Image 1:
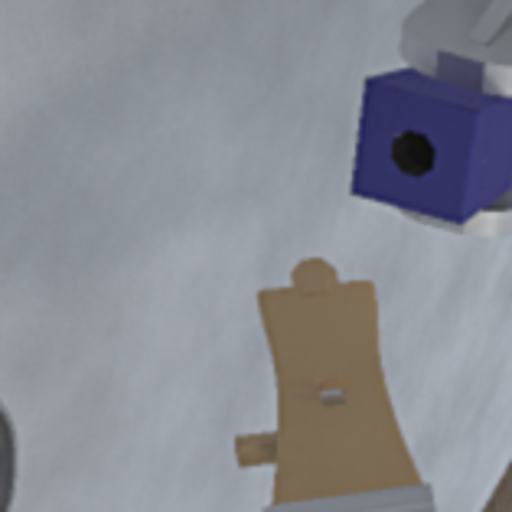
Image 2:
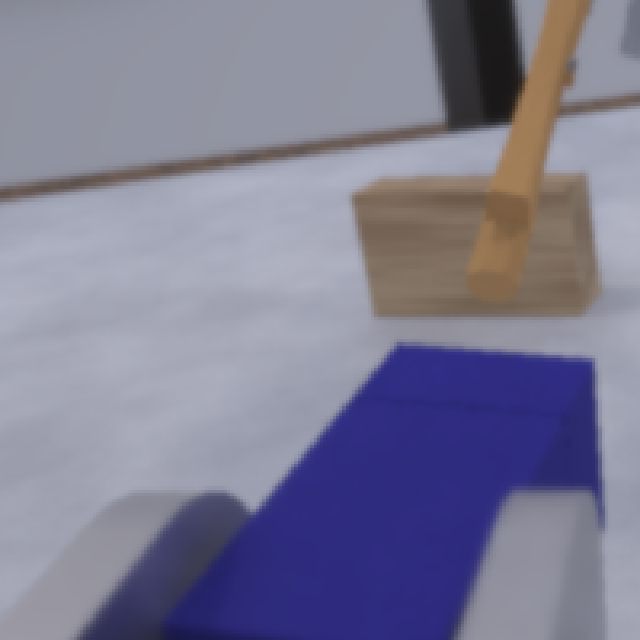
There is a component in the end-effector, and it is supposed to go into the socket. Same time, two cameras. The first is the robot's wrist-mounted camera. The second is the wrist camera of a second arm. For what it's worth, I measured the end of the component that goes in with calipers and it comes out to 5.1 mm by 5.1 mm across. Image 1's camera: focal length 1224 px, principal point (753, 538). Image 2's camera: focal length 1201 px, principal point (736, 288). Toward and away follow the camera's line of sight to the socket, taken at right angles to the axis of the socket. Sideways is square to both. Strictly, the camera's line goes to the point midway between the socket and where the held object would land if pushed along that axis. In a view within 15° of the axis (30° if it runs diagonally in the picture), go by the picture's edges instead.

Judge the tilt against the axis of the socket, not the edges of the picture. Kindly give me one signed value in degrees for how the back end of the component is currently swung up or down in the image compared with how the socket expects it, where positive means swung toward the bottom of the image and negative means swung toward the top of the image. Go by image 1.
+19°
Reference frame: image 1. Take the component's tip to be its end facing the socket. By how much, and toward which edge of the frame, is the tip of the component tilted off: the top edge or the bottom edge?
19° toward the top edge
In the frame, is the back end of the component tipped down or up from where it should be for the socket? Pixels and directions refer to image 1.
down
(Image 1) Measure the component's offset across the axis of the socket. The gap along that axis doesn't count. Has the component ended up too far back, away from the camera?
Yes
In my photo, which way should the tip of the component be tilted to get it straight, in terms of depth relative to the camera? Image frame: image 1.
Toward the camera
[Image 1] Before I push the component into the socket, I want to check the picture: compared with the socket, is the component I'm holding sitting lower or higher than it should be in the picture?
lower
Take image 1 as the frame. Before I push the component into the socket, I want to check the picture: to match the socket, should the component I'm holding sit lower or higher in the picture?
higher
